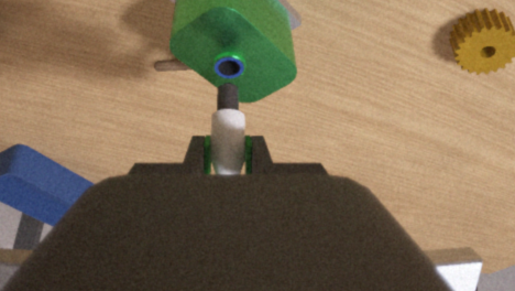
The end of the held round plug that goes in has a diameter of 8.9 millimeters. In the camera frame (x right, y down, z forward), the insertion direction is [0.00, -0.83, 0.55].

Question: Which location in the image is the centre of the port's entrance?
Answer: [229, 68]
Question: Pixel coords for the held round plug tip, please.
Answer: [227, 86]
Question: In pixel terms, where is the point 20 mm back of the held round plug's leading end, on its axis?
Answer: [227, 130]
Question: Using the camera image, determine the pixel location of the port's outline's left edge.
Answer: [218, 68]
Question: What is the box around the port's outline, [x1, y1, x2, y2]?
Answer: [218, 60, 240, 75]
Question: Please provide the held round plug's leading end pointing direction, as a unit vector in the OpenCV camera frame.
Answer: [0.00, -0.93, 0.36]
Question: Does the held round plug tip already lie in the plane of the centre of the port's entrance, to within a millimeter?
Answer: no
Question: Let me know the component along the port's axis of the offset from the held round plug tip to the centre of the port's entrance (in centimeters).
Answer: 1.0 cm
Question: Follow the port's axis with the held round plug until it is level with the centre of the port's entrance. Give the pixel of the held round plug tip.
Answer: [228, 68]
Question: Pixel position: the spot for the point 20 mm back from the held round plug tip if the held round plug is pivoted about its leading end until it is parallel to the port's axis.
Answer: [227, 124]
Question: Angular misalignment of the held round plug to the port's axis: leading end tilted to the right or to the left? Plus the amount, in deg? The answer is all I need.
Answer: left, 0.3°
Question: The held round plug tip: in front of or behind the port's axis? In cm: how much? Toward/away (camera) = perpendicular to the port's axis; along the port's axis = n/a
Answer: behind, 0.1 cm
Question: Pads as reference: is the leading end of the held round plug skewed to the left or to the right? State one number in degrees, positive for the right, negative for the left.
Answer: 0.0
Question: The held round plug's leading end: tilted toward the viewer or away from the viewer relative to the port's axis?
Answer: toward
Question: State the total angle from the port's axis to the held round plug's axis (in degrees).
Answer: 12.6°
